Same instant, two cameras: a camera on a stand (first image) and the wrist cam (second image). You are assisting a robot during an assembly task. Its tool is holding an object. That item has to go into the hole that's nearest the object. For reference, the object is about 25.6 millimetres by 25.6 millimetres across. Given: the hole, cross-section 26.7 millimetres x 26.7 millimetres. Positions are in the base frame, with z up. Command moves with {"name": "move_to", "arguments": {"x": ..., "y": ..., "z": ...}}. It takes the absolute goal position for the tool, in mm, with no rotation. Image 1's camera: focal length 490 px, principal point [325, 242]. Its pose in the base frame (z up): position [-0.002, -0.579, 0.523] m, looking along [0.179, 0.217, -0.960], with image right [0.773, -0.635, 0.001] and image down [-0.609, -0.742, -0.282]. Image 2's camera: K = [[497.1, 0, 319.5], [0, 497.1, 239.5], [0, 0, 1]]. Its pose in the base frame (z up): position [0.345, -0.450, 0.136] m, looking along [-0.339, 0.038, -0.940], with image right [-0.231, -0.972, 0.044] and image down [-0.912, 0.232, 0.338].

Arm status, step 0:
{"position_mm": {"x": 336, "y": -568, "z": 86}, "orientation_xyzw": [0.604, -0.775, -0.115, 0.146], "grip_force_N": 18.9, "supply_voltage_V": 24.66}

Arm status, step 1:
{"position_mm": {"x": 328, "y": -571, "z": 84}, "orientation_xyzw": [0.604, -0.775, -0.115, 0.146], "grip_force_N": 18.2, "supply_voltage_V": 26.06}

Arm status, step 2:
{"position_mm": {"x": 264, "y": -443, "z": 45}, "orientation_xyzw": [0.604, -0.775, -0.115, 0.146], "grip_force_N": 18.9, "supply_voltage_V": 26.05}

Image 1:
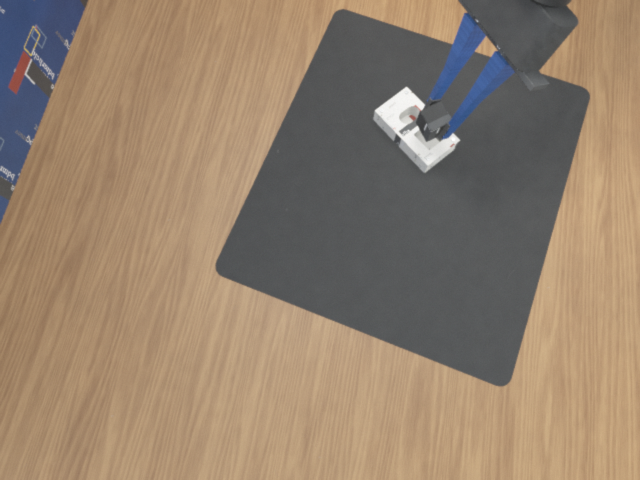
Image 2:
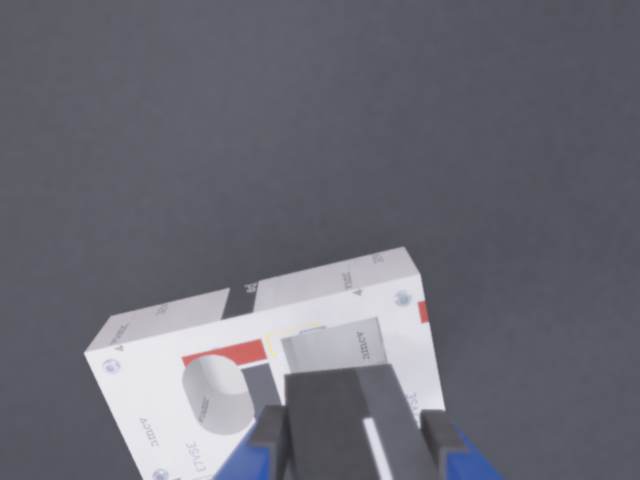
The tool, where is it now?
{"x": 264, "y": -443, "z": 45}
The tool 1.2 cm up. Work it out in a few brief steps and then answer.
Now at {"x": 264, "y": -443, "z": 45}
Move by {"x": 0, "y": 0, "z": 12}
x: 264 + 0 = 264
y: -443 + 0 = -443
z: 45 + 12 = 57
Answer: {"name": "move_to", "arguments": {"x": 264, "y": -443, "z": 57}}
